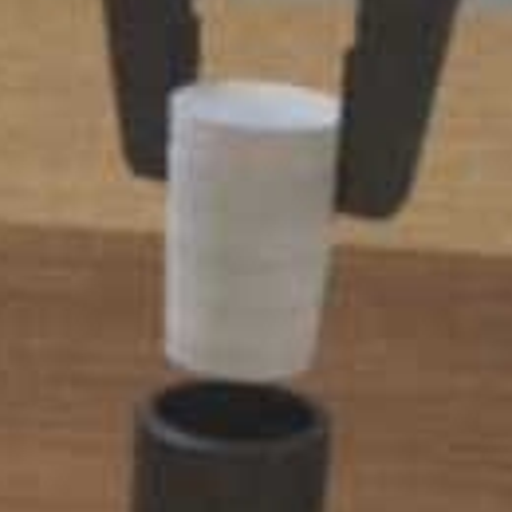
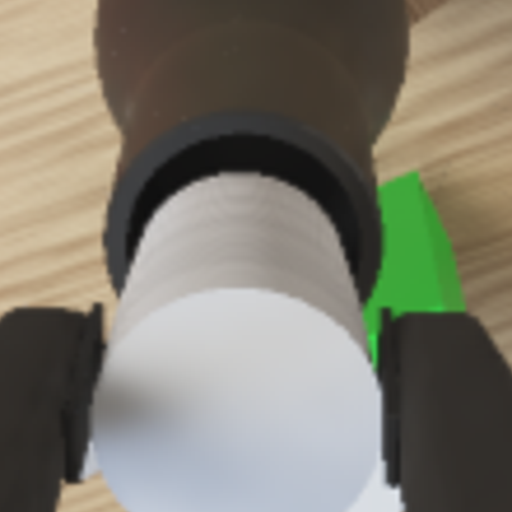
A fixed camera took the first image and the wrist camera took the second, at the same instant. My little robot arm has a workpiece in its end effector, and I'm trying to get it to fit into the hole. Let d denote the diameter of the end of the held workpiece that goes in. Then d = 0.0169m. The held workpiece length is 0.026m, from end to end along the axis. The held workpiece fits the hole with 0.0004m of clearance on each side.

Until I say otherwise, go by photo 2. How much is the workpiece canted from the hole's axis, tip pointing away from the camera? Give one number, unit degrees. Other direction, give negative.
0
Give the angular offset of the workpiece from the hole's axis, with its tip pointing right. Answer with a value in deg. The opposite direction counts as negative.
0
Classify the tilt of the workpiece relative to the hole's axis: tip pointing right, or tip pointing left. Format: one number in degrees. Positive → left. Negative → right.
0
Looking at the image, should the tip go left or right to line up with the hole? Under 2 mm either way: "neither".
neither
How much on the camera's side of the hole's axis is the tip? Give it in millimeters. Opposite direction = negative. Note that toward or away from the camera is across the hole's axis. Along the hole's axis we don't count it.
0.2
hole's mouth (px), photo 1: x=234, y=411
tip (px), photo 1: x=239, y=353
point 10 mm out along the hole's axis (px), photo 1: x=241, y=321
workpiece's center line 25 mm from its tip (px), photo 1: x=259, y=118
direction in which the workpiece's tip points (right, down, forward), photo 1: [-0.07, 0.89, 0.46]
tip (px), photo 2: x=240, y=272
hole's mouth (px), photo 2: x=243, y=245
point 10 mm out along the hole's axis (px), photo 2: x=241, y=293
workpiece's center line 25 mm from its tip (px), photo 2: x=238, y=415
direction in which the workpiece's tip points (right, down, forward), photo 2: [-0.03, -0.33, 0.94]
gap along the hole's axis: 6.4 mm
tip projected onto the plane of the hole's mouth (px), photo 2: x=241, y=242
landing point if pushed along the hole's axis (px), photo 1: x=234, y=410
